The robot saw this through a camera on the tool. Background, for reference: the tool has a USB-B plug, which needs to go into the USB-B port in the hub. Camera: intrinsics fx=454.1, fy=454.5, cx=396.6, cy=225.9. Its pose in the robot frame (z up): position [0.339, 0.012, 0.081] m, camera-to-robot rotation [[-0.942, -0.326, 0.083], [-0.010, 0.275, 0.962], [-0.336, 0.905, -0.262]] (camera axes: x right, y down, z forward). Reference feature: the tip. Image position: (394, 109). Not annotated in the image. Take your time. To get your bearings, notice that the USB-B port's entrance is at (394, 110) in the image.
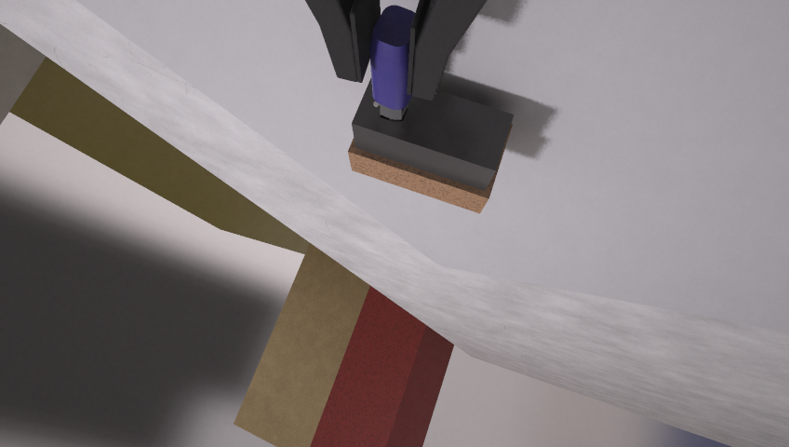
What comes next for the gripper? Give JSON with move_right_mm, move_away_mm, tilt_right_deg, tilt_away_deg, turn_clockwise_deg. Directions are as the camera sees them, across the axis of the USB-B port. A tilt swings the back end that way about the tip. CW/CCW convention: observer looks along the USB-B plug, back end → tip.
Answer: {"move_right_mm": 0.0, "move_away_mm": 0.1, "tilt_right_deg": 0, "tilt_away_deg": 0, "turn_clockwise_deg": -5}

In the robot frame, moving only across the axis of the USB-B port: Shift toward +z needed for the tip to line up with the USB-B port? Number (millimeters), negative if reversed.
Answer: -0.1

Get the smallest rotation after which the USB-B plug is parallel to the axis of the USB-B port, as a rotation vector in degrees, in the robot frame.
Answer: [0, 0, 0]

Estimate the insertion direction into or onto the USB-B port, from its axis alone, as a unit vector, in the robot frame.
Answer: [0.00, 1.00, 0.00]
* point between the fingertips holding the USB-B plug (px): (393, 60)
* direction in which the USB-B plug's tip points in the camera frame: [-0.01, 0.27, 0.96]
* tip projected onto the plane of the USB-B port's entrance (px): (394, 110)
